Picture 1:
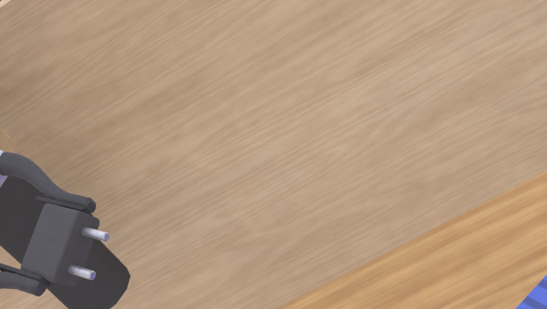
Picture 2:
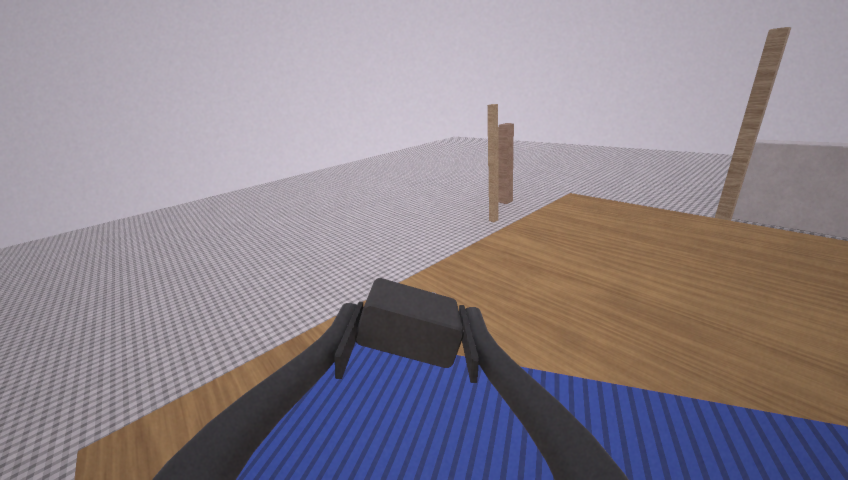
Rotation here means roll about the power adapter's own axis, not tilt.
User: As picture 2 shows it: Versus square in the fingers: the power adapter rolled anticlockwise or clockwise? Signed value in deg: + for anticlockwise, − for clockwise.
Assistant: -14.9
